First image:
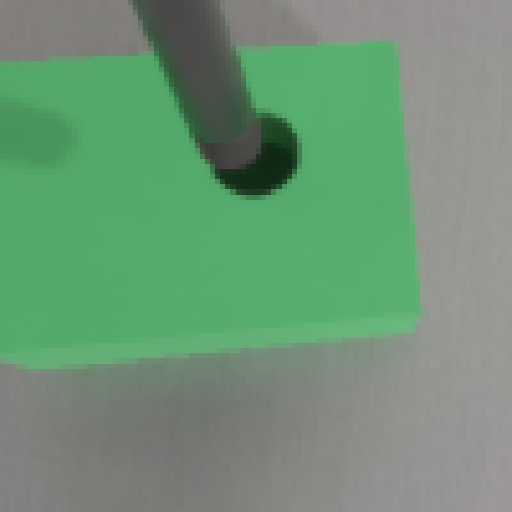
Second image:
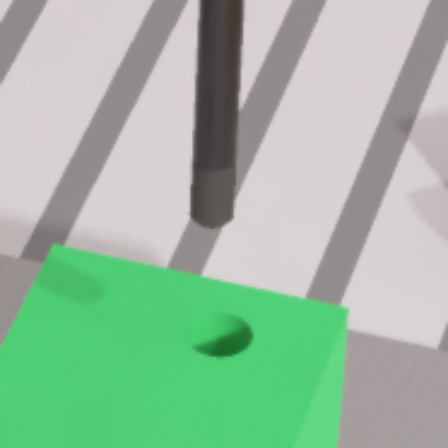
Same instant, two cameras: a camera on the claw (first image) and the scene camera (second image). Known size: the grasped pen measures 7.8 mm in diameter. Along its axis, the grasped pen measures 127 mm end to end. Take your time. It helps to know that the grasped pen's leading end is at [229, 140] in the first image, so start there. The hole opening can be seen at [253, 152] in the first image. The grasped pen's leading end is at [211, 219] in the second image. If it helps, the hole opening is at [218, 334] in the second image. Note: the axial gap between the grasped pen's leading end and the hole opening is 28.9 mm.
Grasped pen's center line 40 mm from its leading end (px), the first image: [190, 37]
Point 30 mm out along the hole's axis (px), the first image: [242, 112]
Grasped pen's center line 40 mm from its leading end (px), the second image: [220, 22]
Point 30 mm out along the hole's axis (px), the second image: [226, 205]
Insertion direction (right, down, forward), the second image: [-0.07, 0.78, 0.63]
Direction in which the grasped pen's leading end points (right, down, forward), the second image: [-0.07, 0.83, 0.55]
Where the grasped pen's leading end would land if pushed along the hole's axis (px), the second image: [204, 343]
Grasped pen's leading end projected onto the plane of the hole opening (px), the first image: [242, 176]

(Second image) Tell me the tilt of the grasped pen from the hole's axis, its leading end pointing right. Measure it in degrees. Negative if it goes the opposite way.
0

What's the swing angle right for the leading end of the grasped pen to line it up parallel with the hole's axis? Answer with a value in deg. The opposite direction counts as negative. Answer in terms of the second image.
0

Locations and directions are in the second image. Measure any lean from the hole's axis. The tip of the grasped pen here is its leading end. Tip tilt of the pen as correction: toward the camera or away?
As correction, the tip should be tilted 6° away from the camera.

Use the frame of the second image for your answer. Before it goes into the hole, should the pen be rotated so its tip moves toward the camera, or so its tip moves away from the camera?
It should be rotated so its tip moves away from the camera.

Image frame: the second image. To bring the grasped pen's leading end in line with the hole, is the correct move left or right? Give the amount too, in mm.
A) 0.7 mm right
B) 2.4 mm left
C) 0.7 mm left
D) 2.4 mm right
D

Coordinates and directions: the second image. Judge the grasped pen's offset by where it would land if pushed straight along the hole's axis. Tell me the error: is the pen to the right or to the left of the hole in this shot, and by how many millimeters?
To the left, 2.4 millimeters

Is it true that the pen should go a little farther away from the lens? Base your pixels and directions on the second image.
Yes

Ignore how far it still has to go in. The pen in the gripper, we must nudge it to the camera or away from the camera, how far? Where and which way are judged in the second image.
Away from the camera, 2.6 mm.
